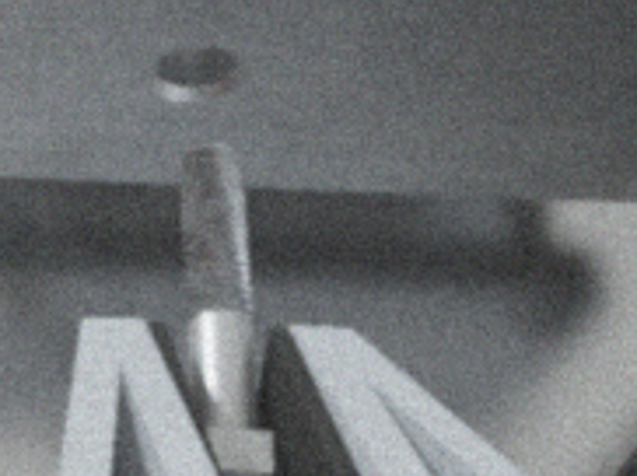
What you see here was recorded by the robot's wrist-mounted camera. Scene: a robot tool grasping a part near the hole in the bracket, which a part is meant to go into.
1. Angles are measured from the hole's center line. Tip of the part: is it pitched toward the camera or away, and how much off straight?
Away, 3°
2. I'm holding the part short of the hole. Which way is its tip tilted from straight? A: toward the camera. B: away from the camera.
B
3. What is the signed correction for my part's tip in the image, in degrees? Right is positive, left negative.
-2°
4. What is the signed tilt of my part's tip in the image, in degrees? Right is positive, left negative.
2°
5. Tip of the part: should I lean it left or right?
Left.
